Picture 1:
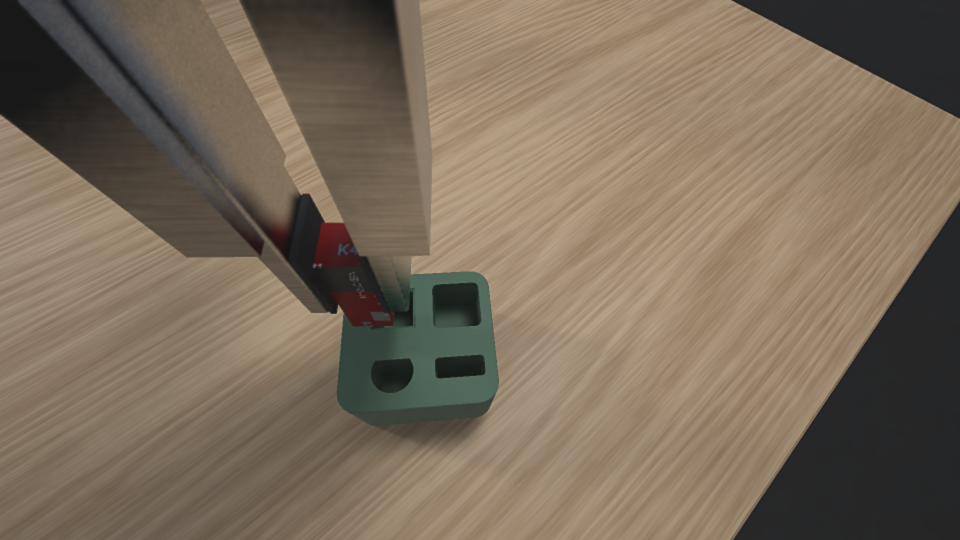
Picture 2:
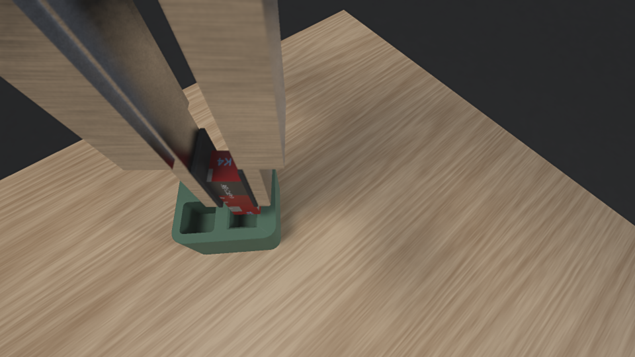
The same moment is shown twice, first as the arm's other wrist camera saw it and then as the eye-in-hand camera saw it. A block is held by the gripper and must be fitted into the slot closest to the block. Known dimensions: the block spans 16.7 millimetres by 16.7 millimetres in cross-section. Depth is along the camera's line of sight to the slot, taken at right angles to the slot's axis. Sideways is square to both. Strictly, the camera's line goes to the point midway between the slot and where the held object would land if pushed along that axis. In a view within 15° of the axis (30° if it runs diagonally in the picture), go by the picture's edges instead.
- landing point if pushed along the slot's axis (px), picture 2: (251, 207)
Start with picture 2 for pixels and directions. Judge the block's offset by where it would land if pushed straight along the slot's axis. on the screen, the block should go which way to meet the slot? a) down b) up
a
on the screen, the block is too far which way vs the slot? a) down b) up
b
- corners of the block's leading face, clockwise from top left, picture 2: (236, 190), (261, 190), (260, 214), (234, 214)
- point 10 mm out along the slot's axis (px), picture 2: (239, 209)
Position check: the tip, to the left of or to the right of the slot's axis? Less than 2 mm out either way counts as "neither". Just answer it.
right
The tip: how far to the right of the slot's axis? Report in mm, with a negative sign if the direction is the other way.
5.8
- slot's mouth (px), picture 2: (242, 214)
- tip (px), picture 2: (248, 201)
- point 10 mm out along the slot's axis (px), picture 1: (390, 299)
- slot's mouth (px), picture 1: (393, 308)
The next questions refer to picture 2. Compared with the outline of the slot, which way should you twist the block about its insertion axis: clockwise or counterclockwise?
Twist it counterclockwise.
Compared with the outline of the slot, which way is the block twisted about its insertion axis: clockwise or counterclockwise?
It's twisted clockwise.
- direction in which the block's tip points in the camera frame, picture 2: [-0.05, 0.42, 0.90]
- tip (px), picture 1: (374, 307)
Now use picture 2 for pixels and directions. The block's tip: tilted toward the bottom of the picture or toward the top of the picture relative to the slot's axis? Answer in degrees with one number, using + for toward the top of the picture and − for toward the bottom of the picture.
0.4
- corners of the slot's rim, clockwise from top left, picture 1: (375, 292), (412, 290), (412, 325), (373, 327)
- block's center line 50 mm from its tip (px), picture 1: (345, 246)
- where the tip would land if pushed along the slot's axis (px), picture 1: (379, 317)
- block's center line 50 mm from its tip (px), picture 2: (227, 166)
